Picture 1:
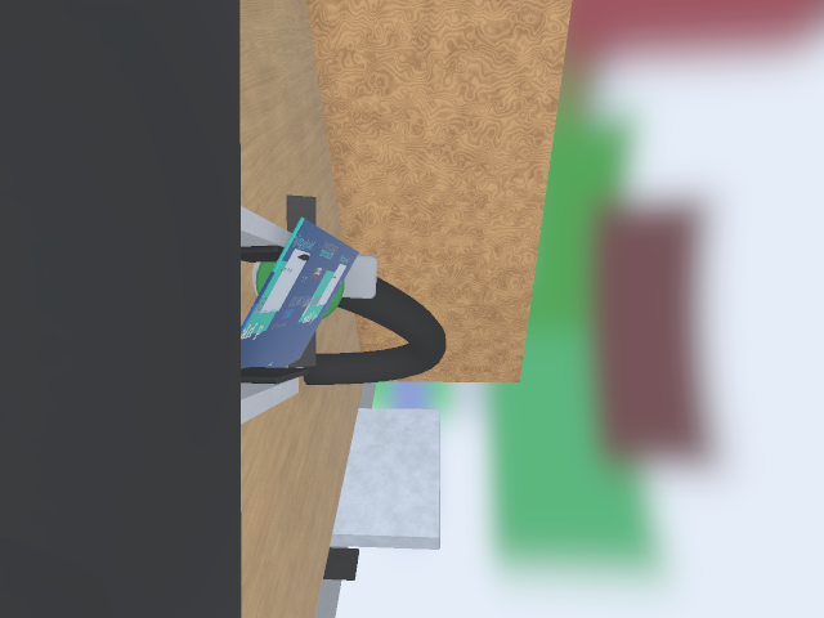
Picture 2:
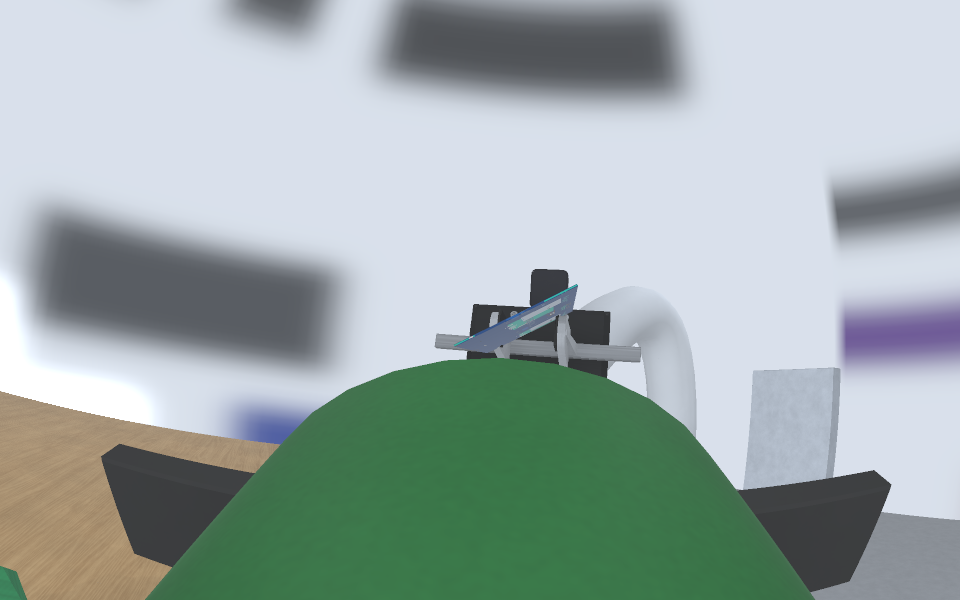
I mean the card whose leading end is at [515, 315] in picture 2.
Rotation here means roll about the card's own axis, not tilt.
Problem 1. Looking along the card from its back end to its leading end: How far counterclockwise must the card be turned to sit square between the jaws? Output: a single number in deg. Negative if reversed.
30
